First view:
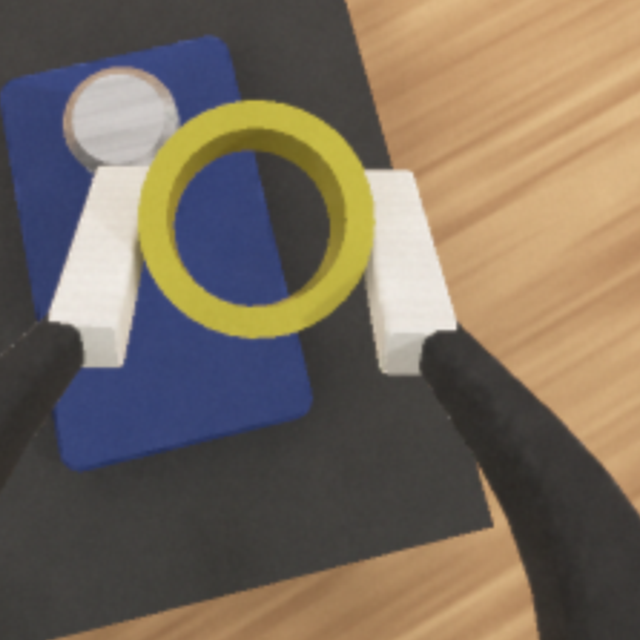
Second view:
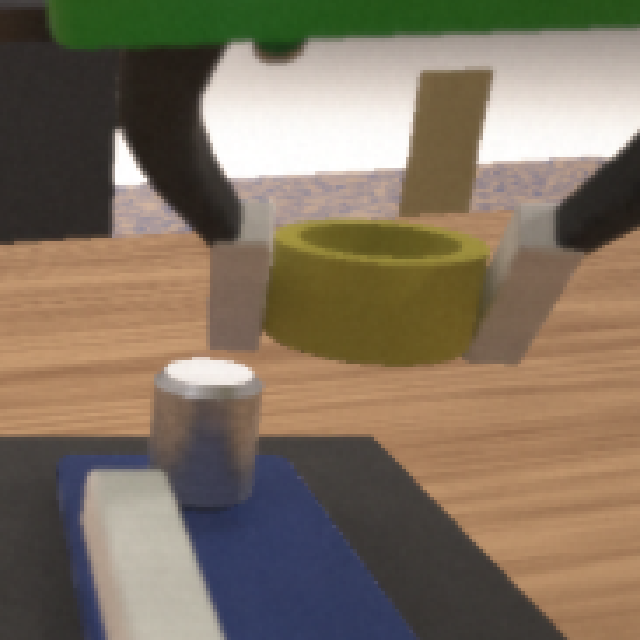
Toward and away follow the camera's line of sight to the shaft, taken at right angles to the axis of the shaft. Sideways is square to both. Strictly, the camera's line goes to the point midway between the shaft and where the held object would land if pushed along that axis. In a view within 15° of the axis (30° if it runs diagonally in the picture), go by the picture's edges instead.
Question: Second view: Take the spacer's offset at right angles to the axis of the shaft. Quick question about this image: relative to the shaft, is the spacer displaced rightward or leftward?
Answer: It's displaced rightward.
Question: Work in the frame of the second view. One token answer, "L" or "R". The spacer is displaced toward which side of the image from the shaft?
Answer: R
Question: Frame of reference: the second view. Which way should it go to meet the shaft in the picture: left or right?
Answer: Left
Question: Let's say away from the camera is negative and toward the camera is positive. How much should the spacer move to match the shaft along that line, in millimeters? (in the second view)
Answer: -18.9 mm
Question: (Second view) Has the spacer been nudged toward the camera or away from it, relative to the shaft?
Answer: Toward it
